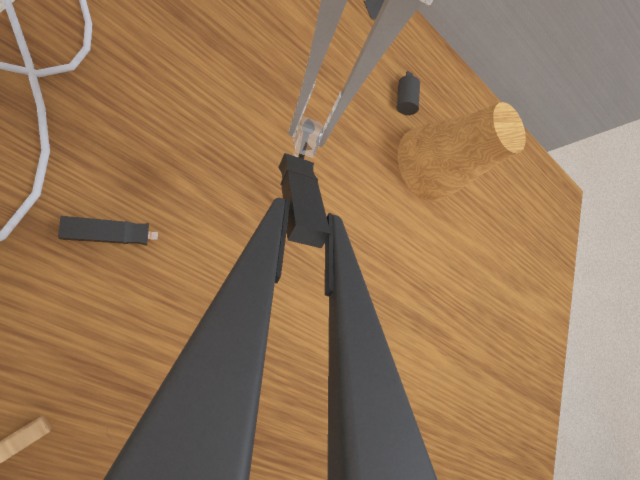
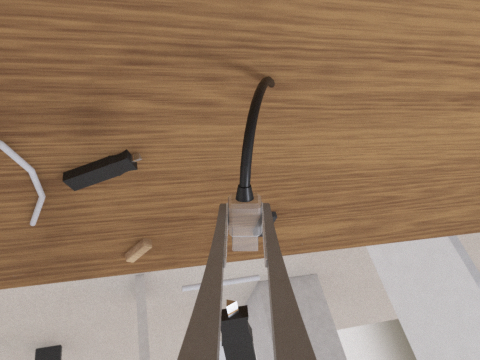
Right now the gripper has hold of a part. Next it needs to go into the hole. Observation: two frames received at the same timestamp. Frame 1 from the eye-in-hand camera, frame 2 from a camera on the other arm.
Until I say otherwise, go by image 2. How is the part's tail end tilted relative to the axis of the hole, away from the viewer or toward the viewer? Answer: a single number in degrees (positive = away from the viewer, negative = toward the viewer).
-4
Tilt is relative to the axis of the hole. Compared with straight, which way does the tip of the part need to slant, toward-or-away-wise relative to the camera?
Toward the camera
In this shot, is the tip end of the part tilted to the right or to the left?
It's tilted to the left.
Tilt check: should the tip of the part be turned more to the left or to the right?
right
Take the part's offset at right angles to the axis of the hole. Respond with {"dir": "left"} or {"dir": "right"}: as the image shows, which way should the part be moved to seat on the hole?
{"dir": "right"}
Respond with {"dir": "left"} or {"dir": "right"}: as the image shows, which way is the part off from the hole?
{"dir": "left"}
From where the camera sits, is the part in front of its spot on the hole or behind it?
in front
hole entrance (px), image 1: (306, 147)
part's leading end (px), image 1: (295, 158)
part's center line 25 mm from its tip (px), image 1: (300, 187)
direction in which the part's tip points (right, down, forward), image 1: [-0.14, -0.68, 0.71]
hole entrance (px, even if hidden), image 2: (245, 244)
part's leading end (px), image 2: (230, 302)
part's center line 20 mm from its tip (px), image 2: (236, 335)
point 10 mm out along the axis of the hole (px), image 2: (245, 262)
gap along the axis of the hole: 27.8 mm
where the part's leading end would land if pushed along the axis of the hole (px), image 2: (228, 253)
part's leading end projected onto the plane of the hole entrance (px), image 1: (298, 132)
